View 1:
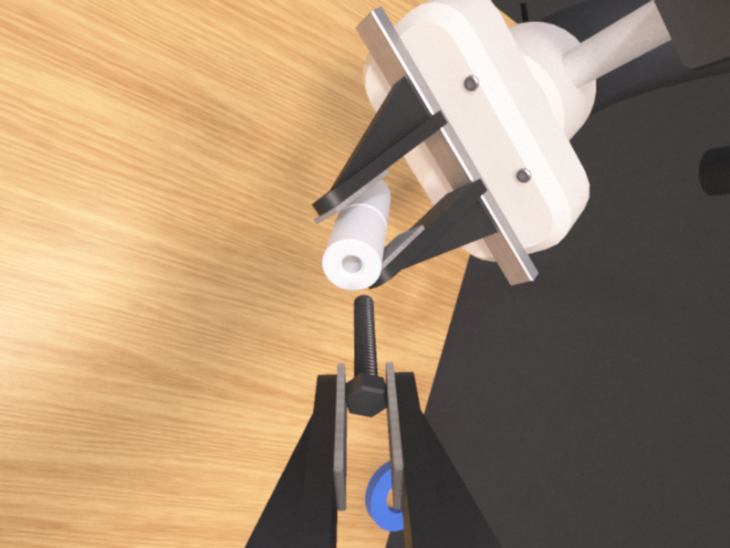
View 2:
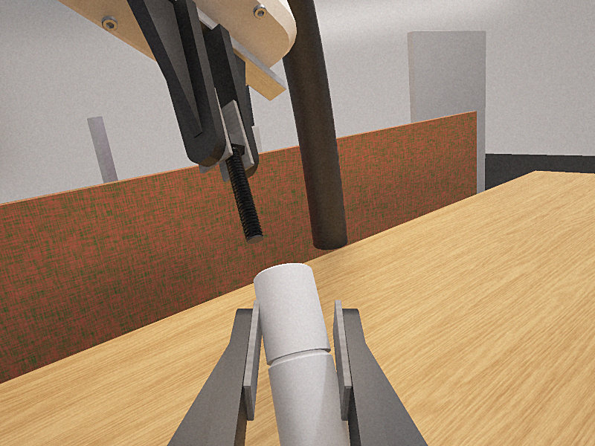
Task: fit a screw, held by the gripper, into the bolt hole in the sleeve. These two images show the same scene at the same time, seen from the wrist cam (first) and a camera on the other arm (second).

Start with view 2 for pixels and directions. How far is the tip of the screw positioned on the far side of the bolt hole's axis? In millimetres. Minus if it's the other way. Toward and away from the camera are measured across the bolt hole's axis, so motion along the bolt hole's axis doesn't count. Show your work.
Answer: View 2: leading end at [255, 240], bolt hole at [282, 274]
View 1: leading end at [363, 302], bolt hole at [351, 266]
Let g be the gap along the axis, d the offset away from view 2's camera, and s the offset to the right in view 2
s ≈ -5.4 mm
In view 2 it looks 10.4 mm out along the axis: 0.94 g - 0.35 d - 0.01 s = 10.4
In view 1 it looks 7.8 mm out along the axis: 0.53 g + 0.62 d - 0.57 s = 7.8
Solving: g = 10.5 mm, d = -1.4 mm
Answer: -1.4
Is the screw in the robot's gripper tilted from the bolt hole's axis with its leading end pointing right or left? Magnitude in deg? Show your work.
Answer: Leading end at [255, 240]
20 mm back along its center line: [238, 176]
If it were straight, that would be at [244, 178]
The difference has a component of 5.8 px left
At about 3.53 px/mm, that's 5.8 / 3.53 = 1.6 mm
Its rear end leans asin(1.6 / 20) = 5° that way, so its leading end points right
Answer: 5 degrees right
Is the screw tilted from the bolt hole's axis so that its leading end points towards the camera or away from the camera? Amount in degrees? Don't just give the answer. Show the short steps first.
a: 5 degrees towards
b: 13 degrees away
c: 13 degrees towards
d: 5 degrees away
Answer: Leading end at [255, 240]
20 mm back along its center line: [238, 176]
If it were straight, that would be at [244, 178]
The difference has a component of 3.6 px towards the camera
At about 2.02 px/mm, that's 3.6 / 2.02 = 1.8 mm
Its rear end leans asin(1.8 / 20) = 5° that way, so its leading end points away from the camera
Answer: d
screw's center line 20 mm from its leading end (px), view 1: [365, 359]
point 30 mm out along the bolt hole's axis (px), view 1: [333, 341]
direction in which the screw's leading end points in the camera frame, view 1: [-0.02, -0.55, 0.84]
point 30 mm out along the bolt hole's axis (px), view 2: [263, 179]
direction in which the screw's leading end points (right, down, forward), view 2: [0.28, 0.89, -0.36]
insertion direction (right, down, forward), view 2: [0.20, 0.87, -0.45]
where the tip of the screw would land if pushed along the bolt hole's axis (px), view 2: [261, 277]
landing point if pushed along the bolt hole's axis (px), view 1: [367, 278]
